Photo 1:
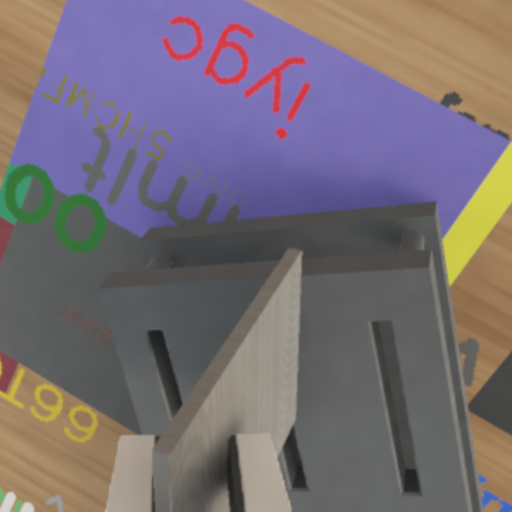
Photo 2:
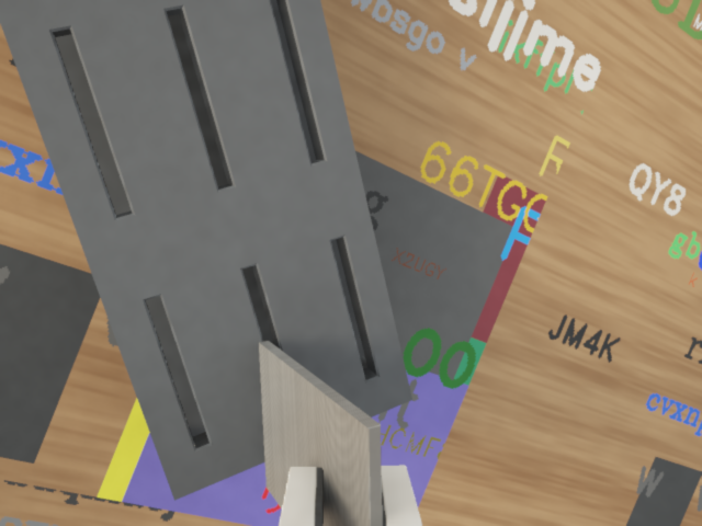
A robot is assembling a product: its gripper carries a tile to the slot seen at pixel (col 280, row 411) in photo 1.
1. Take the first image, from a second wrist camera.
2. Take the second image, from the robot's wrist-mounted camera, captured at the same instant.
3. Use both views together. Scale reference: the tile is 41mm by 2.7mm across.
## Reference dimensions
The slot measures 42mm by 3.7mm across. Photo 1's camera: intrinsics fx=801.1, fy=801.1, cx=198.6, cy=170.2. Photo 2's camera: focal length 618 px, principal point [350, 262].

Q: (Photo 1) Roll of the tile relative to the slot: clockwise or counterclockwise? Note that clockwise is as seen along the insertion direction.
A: clockwise
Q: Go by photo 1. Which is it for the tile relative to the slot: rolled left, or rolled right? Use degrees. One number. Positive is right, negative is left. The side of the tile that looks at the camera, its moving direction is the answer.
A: 13
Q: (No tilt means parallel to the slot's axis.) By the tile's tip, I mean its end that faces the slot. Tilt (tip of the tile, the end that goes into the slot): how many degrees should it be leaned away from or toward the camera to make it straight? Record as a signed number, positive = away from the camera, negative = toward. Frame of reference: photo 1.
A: 3°
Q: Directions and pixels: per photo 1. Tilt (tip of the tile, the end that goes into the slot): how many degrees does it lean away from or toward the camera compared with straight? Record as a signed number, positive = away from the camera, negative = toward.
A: -3°
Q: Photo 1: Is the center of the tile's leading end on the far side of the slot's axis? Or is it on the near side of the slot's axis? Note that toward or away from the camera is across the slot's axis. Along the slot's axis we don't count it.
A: near side
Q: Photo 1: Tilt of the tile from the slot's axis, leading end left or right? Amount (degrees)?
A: right, 5 degrees
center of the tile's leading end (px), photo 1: [292, 336]
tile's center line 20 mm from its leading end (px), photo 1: [260, 395]
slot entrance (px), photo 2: [271, 341]
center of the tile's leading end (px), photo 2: [267, 415]
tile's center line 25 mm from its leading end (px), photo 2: [302, 453]
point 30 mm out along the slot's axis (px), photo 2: [304, 381]
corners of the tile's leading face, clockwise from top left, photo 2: [258, 342], [268, 340], [275, 484], [266, 487]
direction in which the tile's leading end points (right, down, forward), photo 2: [-0.45, -0.14, 0.88]
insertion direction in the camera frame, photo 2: [-0.36, -0.17, 0.92]
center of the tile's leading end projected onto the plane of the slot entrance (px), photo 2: [266, 413]
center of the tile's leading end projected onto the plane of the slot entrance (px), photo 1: [293, 334]
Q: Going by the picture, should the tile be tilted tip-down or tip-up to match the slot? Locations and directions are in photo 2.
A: tip-up
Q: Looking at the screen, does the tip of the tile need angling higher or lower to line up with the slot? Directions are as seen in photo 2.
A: Higher
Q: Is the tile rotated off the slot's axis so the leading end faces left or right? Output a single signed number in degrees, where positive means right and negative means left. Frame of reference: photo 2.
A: -6
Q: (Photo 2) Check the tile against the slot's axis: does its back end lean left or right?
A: right
